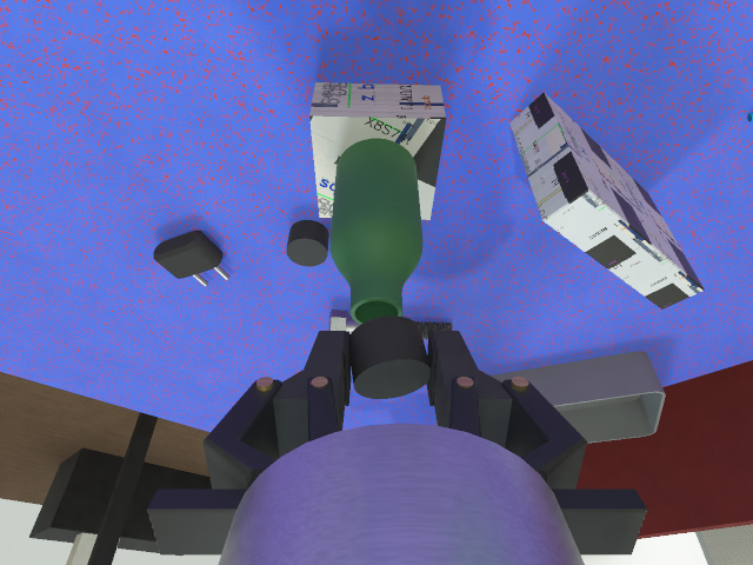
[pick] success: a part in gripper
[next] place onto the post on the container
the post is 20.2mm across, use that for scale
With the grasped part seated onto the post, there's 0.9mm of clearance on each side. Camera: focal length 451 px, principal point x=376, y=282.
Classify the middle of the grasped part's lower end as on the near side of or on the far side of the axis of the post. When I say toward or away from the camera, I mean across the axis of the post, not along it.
Near side
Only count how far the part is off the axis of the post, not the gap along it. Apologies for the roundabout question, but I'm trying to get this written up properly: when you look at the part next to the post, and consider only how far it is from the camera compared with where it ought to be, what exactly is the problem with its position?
It's too close to the camera
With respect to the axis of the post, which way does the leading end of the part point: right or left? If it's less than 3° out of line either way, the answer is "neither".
Left
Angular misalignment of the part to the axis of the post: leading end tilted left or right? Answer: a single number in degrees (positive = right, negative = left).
-9.2
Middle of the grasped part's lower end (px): x=384, y=337
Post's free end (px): x=376, y=313
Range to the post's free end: 17.2 cm
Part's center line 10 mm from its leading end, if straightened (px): x=384, y=362
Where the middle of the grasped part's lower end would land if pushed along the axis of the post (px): x=383, y=308
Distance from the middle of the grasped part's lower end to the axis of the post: 4.4 mm
